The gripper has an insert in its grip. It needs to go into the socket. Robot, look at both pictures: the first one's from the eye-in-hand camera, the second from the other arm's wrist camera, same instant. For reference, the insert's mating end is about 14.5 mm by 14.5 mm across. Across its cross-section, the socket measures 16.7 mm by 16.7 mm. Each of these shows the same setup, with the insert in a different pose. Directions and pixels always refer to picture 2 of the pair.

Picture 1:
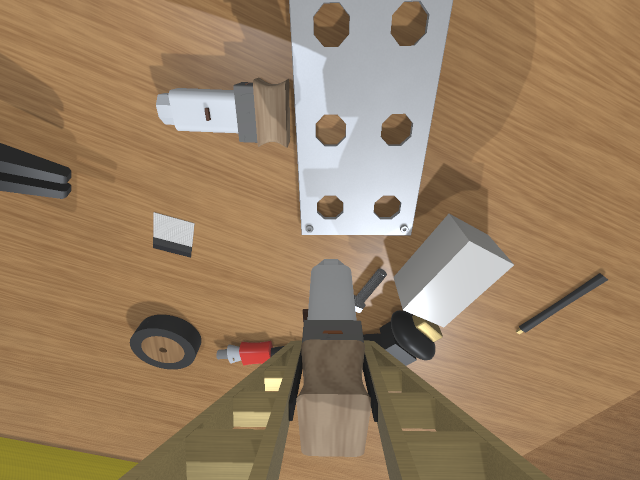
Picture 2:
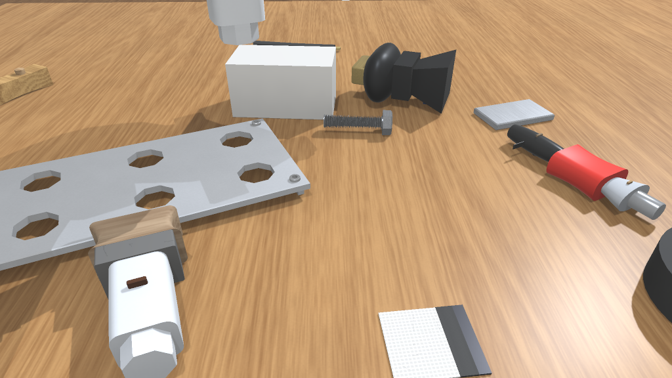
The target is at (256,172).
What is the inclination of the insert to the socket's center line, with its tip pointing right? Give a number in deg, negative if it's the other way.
0
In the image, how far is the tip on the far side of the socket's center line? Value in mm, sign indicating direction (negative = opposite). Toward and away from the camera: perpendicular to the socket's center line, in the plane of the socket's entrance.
0.0
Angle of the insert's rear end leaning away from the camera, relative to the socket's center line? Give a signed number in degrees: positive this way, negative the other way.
0

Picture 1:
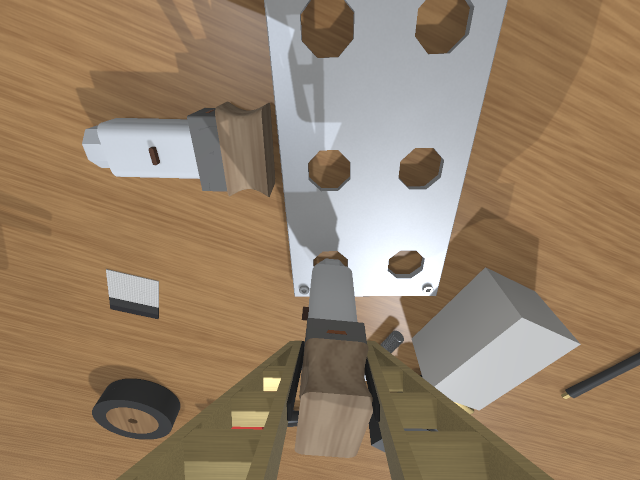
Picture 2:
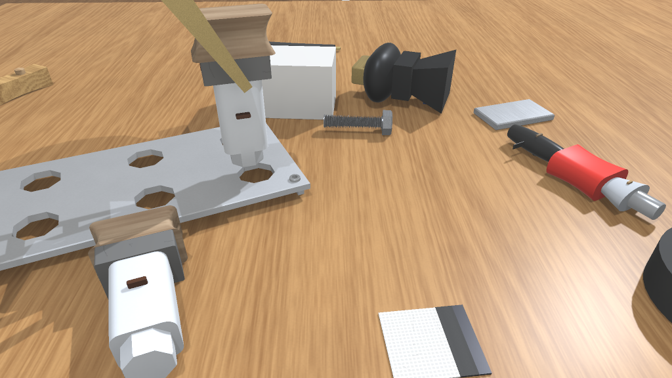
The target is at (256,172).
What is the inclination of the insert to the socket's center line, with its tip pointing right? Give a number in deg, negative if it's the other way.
0
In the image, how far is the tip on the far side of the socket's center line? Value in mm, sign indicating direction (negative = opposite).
-0.8
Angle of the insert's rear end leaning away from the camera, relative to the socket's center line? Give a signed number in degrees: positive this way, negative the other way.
0

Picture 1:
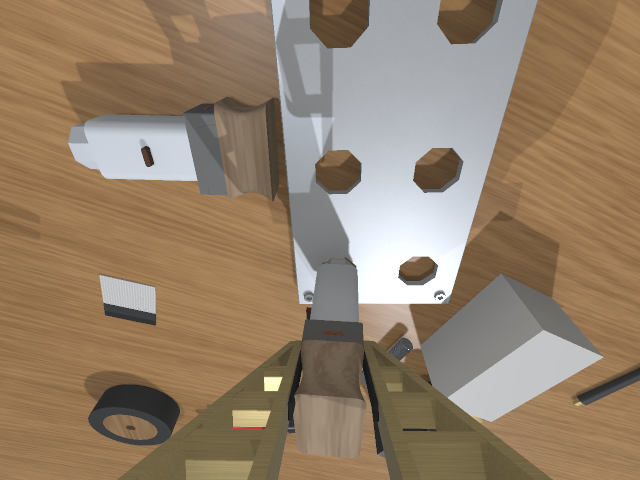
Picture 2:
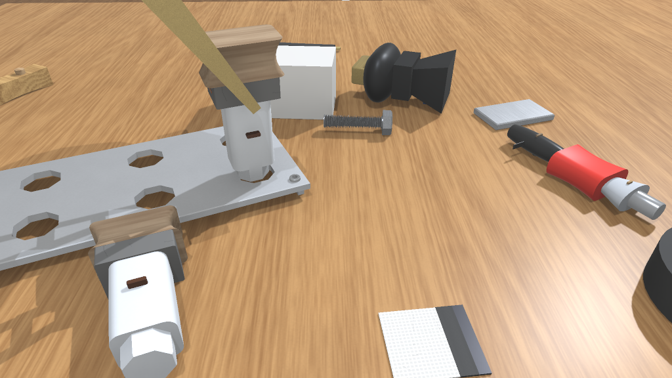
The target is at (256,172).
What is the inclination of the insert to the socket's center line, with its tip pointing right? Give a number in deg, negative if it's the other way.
-1
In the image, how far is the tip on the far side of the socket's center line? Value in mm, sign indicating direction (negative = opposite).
-0.4
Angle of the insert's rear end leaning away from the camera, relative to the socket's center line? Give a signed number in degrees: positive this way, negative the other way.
-4

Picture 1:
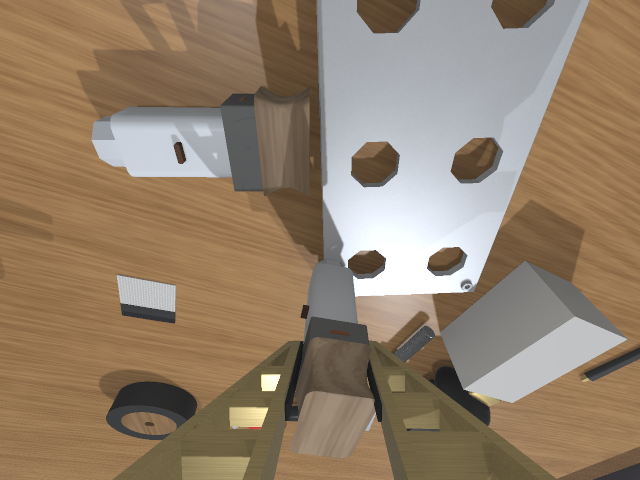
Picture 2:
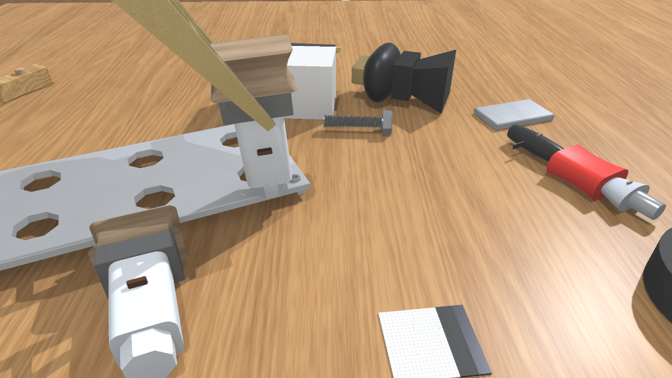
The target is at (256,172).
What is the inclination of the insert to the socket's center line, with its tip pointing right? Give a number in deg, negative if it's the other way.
+3
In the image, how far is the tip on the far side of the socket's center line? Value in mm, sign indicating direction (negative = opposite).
-15.5
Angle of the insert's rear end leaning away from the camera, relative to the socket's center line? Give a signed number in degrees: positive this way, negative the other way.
-3
